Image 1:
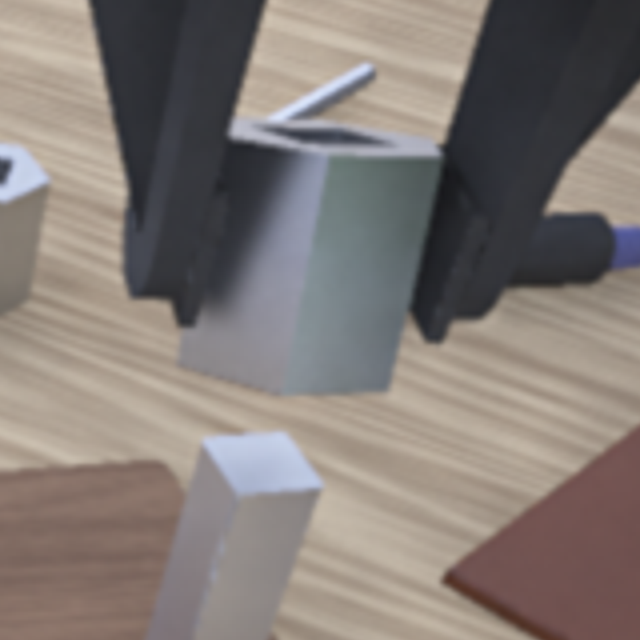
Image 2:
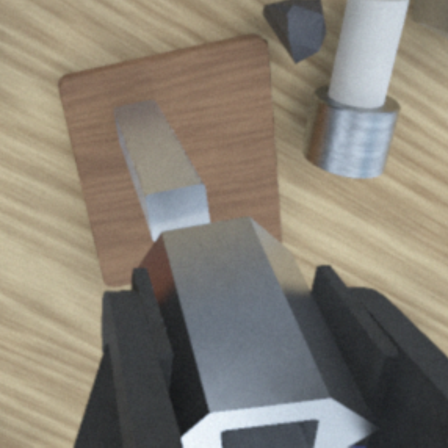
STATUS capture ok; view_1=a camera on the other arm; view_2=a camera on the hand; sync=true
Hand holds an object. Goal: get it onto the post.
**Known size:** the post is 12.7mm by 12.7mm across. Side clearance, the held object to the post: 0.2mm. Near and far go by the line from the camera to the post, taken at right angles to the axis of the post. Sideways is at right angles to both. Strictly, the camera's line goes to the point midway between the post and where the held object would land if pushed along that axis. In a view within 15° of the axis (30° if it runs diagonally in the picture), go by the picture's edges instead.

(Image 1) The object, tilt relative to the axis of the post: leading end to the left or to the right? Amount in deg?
right, 6°
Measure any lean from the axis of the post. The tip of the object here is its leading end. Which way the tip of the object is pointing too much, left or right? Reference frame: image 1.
It points too much to the right.
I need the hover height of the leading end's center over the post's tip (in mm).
14.8 mm
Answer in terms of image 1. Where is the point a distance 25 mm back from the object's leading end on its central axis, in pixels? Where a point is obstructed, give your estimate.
(320, 160)
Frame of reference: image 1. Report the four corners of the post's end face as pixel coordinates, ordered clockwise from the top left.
(200, 438), (285, 432), (325, 487), (237, 494)
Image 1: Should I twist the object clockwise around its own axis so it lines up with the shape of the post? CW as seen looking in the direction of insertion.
yes
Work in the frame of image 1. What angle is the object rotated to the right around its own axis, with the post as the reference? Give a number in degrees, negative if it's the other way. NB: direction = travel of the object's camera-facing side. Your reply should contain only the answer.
2
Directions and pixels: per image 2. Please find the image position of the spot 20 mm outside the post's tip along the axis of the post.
(209, 283)
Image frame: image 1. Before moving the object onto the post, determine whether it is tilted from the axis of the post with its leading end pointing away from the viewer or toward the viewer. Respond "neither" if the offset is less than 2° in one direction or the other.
toward
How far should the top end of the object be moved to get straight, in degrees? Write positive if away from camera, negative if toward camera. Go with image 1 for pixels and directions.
-14°
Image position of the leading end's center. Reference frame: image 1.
(280, 364)
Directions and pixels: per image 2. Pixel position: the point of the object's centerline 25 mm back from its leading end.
(260, 418)
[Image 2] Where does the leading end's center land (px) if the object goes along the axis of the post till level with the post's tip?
(185, 214)
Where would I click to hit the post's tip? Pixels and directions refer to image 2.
(178, 213)
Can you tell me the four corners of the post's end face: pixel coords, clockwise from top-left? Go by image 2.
(144, 195), (204, 183), (211, 231), (153, 242)
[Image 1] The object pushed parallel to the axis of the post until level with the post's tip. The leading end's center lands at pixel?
(250, 460)
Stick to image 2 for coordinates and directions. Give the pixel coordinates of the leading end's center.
(208, 263)
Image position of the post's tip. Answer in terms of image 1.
(262, 462)
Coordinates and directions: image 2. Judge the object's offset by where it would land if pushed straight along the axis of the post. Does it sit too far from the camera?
Yes.
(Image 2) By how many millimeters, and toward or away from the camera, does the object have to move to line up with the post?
0.9 mm toward the camera.
